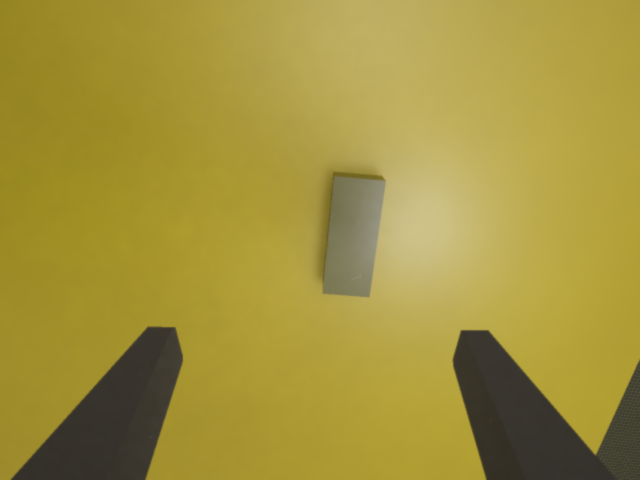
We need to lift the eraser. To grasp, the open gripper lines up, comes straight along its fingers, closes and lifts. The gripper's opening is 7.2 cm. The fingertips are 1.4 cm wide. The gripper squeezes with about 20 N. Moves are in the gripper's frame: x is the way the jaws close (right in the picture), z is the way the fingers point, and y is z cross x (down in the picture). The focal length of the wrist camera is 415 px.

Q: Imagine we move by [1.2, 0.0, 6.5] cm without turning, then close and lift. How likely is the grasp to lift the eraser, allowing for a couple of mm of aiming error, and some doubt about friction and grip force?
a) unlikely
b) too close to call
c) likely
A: a

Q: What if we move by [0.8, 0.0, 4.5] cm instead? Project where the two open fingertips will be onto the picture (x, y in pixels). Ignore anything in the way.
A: [237, 244] and [444, 246]

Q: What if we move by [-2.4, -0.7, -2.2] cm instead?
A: [22, 400] and [374, 404]

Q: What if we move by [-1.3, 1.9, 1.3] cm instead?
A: [160, 352] and [391, 354]
